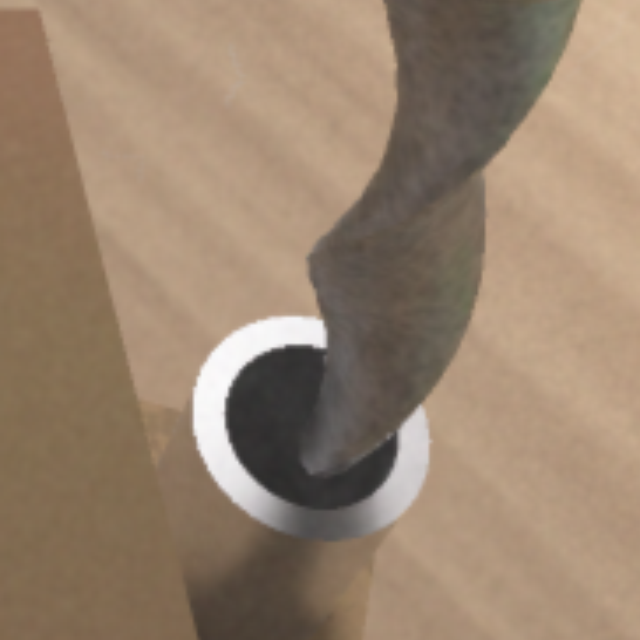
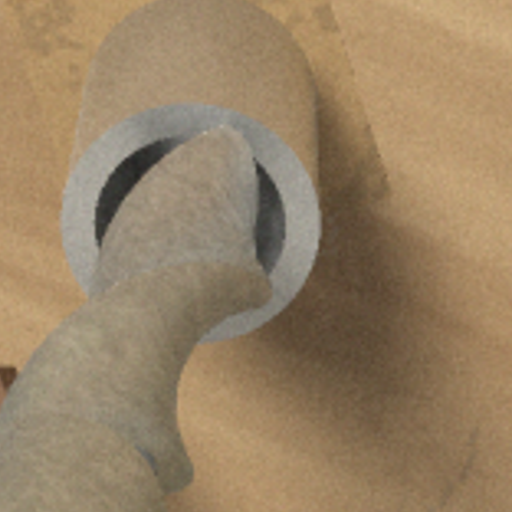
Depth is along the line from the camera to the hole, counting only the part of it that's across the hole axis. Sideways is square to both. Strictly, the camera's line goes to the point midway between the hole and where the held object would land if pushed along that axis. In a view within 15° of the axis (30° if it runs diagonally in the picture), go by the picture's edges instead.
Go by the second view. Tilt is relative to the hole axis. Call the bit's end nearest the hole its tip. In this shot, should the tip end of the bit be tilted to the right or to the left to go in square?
It should be tilted to the left.
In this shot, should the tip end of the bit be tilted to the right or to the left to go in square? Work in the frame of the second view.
It should be tilted to the left.
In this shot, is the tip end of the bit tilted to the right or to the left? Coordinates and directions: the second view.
It's tilted to the right.
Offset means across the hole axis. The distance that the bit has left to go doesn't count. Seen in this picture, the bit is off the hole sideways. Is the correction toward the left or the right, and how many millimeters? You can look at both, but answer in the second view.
Toward the left, 2 mm
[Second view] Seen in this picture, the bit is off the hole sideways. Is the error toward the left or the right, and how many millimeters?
Toward the right, 2 mm
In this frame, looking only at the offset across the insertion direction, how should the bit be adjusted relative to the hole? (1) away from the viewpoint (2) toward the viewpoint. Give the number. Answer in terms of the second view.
1
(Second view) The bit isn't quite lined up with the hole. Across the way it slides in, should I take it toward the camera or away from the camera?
away
